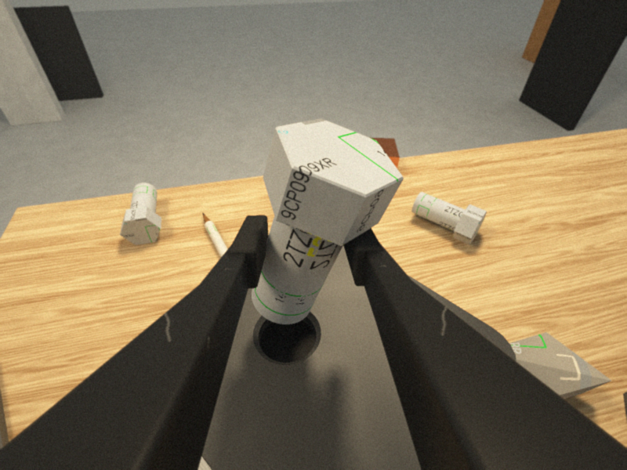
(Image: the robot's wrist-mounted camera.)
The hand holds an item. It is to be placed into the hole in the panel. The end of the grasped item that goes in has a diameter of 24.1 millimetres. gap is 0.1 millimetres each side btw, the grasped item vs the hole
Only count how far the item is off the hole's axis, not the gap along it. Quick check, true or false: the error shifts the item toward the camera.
False
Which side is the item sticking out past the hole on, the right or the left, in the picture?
left
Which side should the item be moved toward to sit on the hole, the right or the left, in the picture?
right
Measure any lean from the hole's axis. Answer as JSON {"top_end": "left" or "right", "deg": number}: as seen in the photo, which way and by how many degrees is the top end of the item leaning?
{"top_end": "right", "deg": 16}
